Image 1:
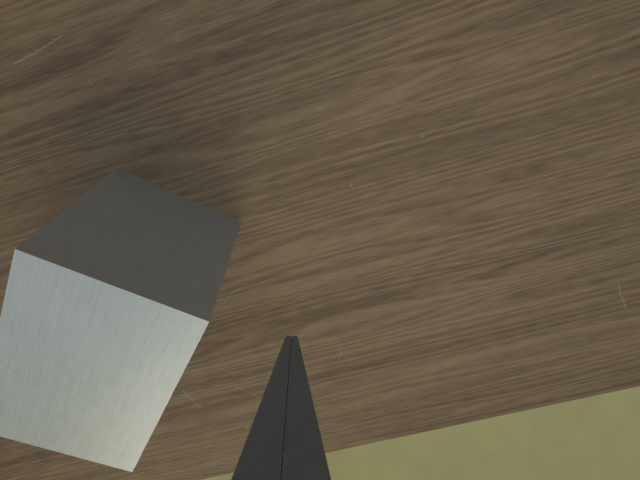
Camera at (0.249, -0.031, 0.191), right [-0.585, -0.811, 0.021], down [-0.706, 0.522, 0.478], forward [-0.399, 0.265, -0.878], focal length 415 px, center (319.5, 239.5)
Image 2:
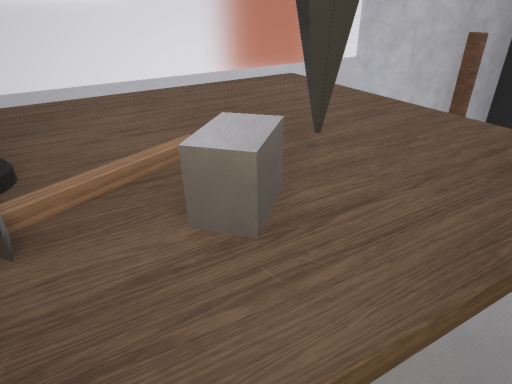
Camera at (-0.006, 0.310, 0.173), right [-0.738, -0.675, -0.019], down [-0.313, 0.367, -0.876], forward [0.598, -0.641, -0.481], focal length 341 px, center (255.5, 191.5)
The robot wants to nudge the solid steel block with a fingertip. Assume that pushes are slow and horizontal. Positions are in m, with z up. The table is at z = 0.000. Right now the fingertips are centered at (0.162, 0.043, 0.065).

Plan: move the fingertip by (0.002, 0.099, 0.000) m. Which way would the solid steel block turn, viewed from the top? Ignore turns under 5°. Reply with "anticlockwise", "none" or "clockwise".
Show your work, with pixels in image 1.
The push goes from (291, 339) to (118, 435).
In image 1, it goes mostly left.
The center of mass is at (124, 314). Projected to the push's height, it's at (98, 356).
The push's line passes below the center of mass.
Pushing left, below the center of mass, turns it clockwise.
Answer: clockwise

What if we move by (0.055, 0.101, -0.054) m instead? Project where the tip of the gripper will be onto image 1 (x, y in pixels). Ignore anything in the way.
(78, 293)

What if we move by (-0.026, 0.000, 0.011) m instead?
(331, 397)
